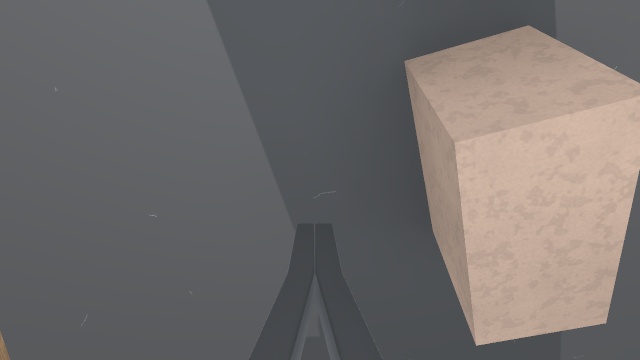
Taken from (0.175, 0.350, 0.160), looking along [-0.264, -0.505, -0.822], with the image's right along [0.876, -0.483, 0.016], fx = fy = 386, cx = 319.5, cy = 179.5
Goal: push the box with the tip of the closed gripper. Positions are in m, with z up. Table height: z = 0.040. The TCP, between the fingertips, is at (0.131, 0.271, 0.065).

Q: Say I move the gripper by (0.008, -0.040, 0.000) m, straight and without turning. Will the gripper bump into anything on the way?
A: No.
